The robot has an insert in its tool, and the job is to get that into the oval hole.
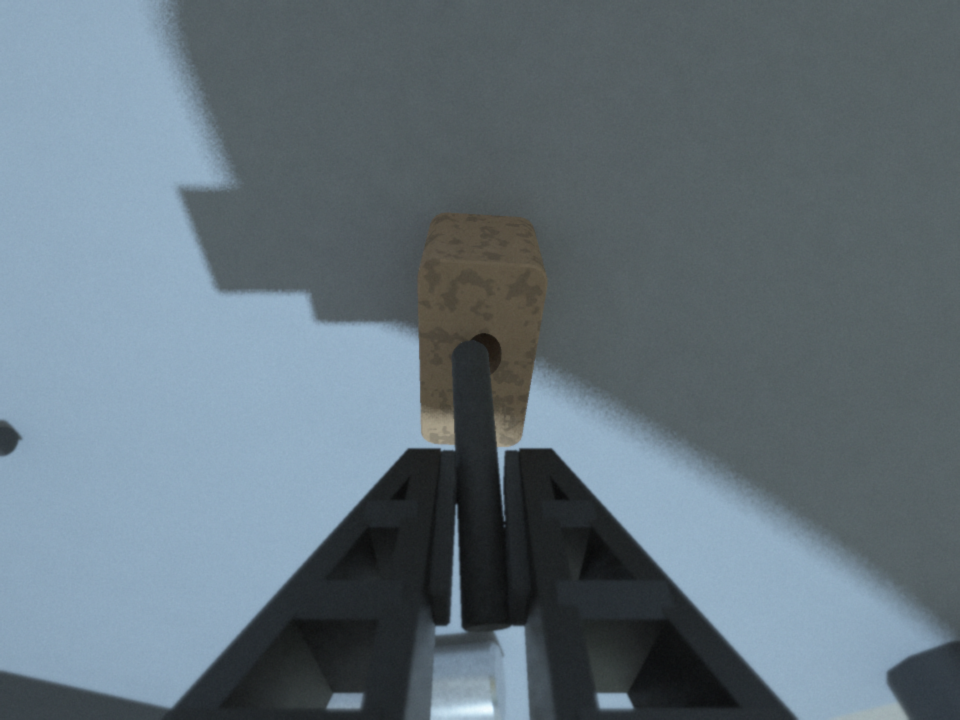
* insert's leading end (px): (470, 356)
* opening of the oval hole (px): (483, 356)
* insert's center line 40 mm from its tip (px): (487, 617)
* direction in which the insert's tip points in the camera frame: [-0.06, -0.81, 0.58]
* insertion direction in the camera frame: [0.00, -0.60, 0.80]
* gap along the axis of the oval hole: 2 mm
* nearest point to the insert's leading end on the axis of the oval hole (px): (483, 364)
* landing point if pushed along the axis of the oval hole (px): (470, 348)
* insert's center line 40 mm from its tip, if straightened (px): (463, 584)
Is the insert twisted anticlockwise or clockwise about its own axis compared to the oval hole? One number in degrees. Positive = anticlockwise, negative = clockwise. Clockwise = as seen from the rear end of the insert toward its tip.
4
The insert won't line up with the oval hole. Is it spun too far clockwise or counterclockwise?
It's spun 4° too far counterclockwise.
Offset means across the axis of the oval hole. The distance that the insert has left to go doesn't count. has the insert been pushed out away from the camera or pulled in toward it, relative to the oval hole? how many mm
pulled in toward the camera, 2 mm
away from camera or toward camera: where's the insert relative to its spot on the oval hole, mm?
toward camera, 2 mm
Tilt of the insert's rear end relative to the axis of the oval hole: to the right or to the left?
right
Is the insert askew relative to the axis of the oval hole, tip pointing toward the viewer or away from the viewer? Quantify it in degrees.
toward, 18 deg
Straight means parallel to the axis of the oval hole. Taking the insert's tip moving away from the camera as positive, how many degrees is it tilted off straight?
-18°
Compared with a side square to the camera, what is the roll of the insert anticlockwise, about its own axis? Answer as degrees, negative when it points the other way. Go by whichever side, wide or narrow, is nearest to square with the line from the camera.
-2
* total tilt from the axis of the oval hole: 18 deg
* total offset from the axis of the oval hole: 3 mm
